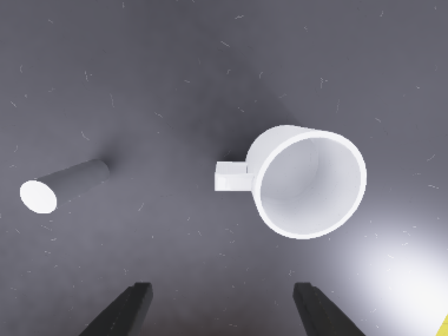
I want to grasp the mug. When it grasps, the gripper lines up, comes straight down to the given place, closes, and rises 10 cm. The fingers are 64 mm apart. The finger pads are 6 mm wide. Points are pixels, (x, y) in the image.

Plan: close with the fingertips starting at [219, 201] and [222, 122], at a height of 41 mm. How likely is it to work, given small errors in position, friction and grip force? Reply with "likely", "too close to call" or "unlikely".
likely
